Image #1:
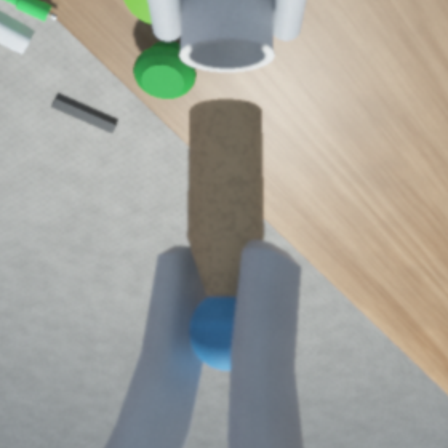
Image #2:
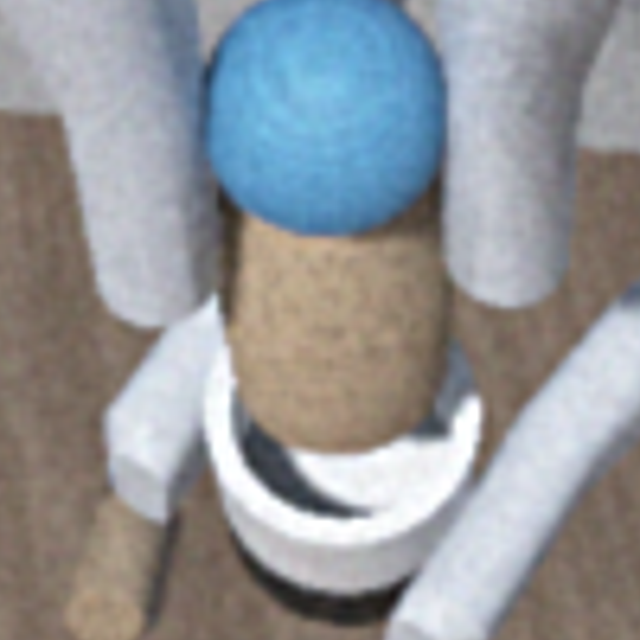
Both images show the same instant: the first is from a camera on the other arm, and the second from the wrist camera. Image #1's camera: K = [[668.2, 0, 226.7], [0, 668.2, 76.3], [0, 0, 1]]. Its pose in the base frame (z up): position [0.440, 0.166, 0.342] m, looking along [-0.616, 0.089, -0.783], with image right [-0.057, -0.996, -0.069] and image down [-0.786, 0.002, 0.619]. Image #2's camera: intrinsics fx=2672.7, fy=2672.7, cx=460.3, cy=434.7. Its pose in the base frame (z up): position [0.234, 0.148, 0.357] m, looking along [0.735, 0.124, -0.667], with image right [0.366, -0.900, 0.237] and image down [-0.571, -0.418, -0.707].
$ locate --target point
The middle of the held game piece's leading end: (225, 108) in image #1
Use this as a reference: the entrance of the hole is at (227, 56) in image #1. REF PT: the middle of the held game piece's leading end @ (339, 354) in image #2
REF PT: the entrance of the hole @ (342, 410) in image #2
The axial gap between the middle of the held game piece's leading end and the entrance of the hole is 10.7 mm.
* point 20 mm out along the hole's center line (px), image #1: (227, 157)
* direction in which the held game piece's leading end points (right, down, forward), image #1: [0.00, -0.94, 0.33]
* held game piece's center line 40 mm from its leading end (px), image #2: (324, 104)
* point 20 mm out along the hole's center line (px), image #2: (337, 314)
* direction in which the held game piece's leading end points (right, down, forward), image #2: [-0.03, 0.27, 0.96]
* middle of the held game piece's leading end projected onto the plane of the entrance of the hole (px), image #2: (342, 403)
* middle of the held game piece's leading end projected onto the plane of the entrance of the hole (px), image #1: (225, 55)
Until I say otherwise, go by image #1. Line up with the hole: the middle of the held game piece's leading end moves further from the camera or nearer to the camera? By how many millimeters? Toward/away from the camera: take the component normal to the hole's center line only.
0 mm
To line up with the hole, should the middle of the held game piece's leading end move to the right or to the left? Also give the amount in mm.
0 mm
